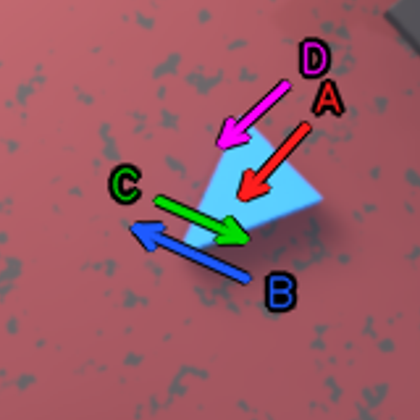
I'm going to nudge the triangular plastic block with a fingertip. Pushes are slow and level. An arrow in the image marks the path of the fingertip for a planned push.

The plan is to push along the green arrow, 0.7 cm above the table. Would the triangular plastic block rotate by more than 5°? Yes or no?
Yes
